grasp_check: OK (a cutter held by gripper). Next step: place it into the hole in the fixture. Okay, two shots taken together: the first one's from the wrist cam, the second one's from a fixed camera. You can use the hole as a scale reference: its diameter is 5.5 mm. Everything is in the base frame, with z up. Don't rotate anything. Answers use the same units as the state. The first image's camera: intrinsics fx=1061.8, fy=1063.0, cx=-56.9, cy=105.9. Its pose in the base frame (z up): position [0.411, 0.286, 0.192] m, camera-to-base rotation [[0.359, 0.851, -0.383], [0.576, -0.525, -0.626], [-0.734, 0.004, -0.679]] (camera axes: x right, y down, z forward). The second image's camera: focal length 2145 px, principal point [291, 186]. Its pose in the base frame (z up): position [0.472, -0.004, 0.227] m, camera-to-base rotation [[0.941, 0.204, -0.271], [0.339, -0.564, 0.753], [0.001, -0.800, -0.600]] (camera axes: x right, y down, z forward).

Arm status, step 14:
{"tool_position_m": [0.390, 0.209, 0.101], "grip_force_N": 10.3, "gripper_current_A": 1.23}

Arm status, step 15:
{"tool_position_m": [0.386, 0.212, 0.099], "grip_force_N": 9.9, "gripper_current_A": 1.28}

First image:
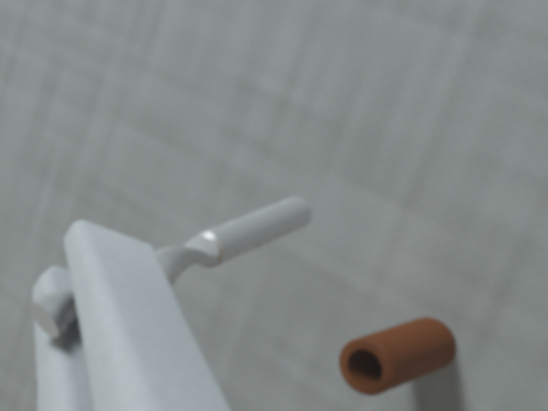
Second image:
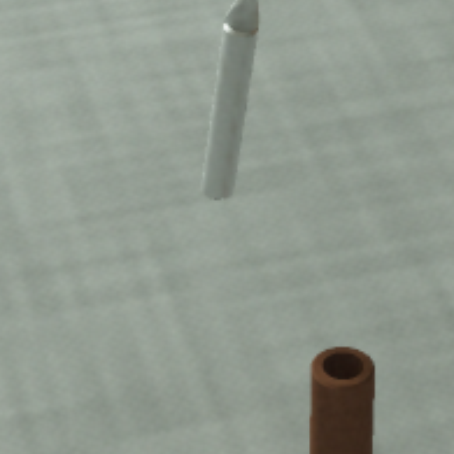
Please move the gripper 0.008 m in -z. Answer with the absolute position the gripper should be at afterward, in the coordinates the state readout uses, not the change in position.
[0.386, 0.212, 0.091]
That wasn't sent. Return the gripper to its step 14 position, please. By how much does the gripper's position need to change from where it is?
[0.004, -0.003, 0.002]
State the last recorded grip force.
9.9 N
